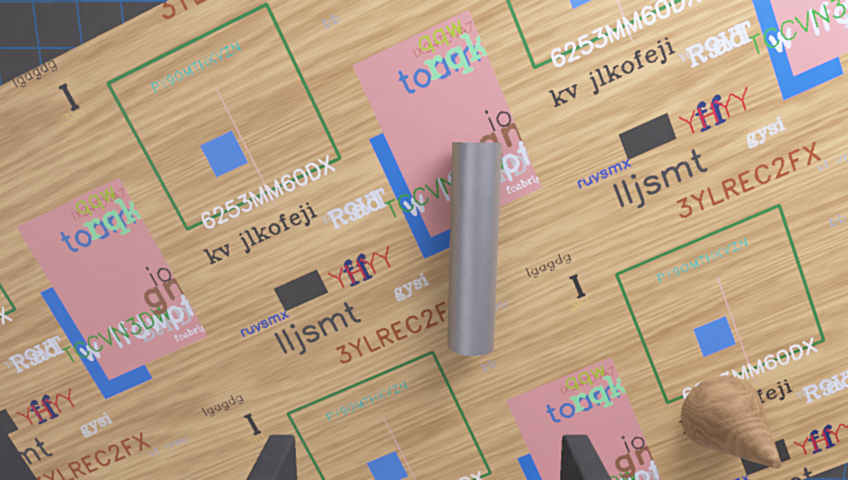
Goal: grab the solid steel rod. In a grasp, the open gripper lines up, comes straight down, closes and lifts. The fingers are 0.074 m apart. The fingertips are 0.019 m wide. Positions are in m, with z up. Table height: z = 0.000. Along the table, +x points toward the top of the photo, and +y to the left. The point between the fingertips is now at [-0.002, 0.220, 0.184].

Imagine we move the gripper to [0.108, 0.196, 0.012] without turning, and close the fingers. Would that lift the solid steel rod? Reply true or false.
false
